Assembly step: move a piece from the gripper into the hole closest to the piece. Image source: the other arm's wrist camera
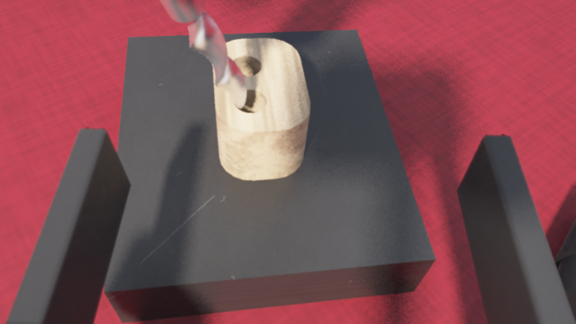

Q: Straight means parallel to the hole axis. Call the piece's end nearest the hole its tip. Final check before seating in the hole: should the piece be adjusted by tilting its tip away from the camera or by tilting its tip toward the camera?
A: It should be adjusted by tilting its tip 20° toward the camera.

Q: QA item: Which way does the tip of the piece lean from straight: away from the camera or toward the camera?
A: The tip leans 20° away from the camera.

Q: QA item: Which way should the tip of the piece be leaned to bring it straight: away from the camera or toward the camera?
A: The tip should be leaned 20° toward the camera.

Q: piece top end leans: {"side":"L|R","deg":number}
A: {"side":"L","deg":13}

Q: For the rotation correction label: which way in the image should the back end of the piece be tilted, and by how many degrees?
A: Right, 13°

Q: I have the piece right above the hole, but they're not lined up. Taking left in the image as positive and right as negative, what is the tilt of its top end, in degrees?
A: 13°

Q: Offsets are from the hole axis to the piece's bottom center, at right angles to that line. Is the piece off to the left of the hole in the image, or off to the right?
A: It's off to the left.

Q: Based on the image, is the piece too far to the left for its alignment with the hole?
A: Yes
